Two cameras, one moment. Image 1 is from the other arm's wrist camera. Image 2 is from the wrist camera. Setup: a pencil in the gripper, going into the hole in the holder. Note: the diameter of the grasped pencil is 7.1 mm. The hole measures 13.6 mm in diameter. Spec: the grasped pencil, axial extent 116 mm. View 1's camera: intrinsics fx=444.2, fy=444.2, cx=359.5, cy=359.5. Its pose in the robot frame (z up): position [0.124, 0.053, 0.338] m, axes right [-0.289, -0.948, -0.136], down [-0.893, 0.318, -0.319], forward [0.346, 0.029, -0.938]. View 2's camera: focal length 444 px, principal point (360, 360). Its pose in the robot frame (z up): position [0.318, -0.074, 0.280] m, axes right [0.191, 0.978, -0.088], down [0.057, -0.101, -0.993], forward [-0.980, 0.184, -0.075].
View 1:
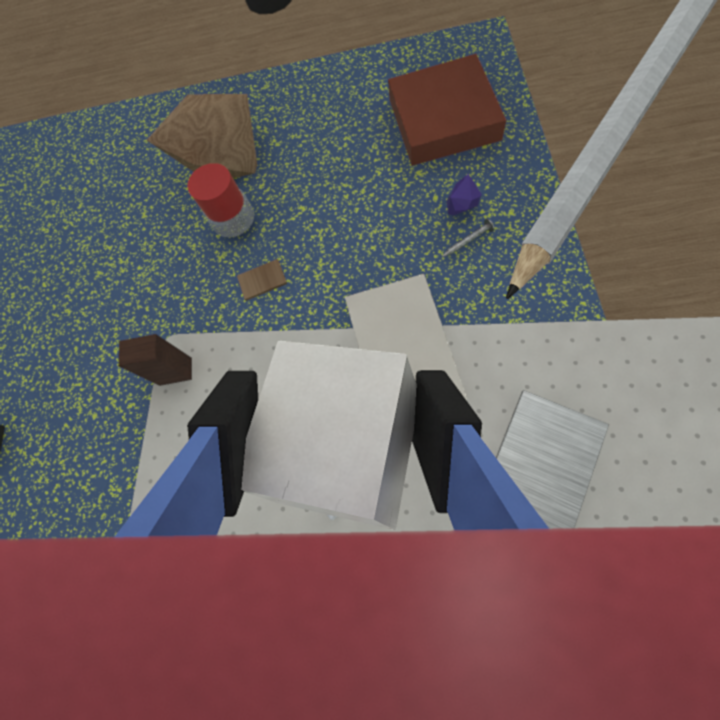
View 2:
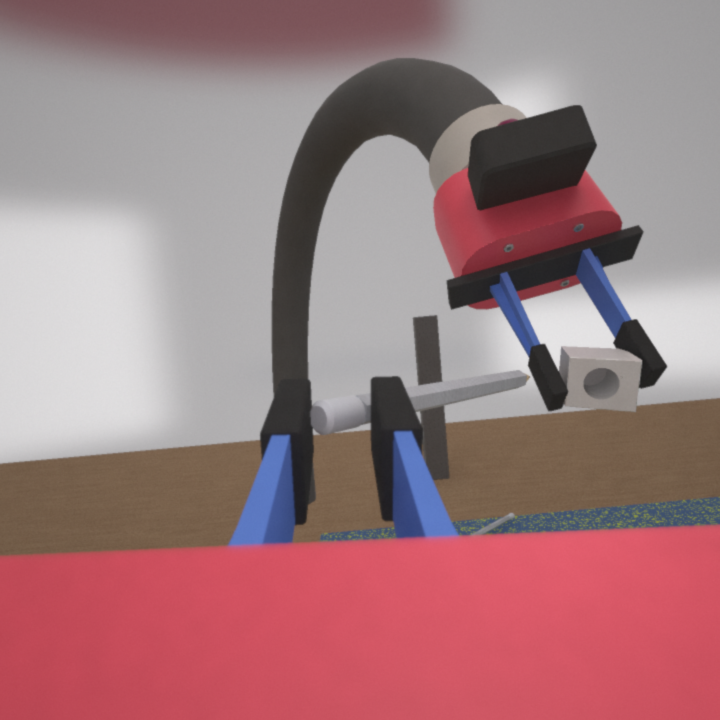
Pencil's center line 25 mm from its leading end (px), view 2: (503, 381)
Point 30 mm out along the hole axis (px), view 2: (618, 403)
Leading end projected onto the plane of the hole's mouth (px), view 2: (527, 368)
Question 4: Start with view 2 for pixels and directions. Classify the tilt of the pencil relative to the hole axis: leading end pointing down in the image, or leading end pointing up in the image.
Down
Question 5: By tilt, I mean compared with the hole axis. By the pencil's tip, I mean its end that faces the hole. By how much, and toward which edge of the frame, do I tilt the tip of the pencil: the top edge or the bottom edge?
6° toward the top edge
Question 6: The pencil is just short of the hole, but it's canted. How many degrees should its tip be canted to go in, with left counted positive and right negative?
+24°
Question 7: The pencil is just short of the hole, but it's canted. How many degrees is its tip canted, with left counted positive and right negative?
-24°
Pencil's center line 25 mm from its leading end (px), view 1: (569, 201)
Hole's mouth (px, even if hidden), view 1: (355, 368)
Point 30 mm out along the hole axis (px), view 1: (383, 254)
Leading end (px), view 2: (529, 376)
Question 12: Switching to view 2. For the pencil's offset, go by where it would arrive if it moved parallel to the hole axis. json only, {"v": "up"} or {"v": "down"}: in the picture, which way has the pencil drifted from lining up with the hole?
{"v": "up"}
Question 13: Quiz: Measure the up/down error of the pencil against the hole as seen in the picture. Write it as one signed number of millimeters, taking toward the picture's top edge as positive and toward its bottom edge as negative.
+4.7 mm
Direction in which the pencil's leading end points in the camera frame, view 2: [0.66, -0.04, 0.75]
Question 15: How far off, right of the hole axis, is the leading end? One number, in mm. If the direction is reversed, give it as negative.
-29.4
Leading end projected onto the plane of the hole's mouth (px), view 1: (498, 375)
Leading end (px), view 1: (507, 298)
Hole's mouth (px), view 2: (601, 383)
